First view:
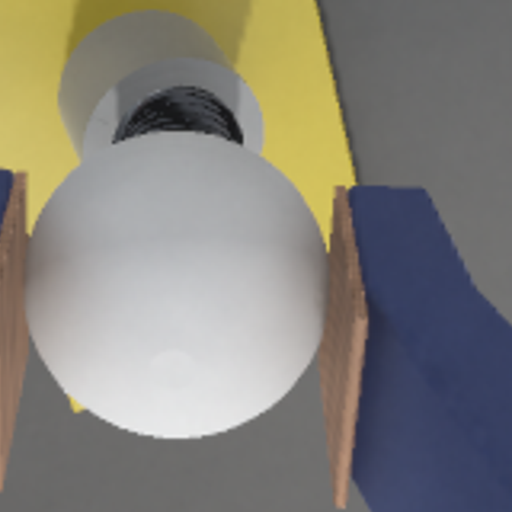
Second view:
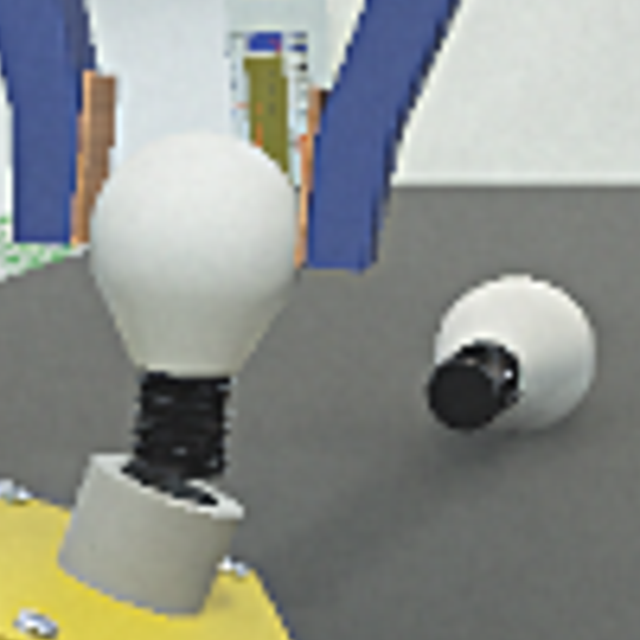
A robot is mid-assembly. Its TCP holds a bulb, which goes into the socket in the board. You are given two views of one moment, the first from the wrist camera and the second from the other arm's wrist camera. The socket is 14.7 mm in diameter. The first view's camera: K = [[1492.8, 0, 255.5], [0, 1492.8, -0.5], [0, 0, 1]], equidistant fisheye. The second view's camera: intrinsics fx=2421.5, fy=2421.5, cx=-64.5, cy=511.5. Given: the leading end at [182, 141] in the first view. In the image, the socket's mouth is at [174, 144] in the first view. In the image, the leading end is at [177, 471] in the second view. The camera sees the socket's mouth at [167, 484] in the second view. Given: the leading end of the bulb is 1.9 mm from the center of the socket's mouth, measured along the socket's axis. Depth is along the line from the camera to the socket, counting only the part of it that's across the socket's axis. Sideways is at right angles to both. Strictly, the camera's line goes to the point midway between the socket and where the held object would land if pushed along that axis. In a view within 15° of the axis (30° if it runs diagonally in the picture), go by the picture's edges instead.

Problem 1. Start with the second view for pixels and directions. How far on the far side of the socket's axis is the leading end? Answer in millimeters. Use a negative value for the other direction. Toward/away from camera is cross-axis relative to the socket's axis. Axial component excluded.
1
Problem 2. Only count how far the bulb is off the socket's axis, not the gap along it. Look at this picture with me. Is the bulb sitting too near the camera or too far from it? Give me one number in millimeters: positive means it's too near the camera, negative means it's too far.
-1 mm
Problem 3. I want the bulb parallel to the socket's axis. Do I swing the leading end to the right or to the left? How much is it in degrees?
16° left
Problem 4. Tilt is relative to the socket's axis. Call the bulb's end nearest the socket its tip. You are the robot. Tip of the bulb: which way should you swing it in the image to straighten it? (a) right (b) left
b
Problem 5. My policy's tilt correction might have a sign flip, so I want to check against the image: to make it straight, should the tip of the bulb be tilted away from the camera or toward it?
The tip should be tilted away from the camera.
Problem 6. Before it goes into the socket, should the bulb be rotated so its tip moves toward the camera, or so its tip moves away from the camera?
It should be rotated so its tip moves away from the camera.
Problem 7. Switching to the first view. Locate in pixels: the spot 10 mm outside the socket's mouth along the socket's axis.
[198, 184]
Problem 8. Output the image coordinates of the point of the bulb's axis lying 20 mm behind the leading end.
[179, 226]
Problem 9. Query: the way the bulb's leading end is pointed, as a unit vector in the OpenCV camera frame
[-0.03, -0.34, 0.94]
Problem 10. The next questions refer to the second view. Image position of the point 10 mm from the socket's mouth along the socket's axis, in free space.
[194, 416]
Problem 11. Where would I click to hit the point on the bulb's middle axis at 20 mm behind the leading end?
[189, 324]
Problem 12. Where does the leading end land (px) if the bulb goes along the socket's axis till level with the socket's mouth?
[172, 484]
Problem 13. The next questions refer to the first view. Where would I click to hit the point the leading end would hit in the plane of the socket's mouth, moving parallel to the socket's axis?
[178, 134]
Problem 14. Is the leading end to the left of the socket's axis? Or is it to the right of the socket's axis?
Right
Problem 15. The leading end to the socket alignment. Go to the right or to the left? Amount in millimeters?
1 mm left
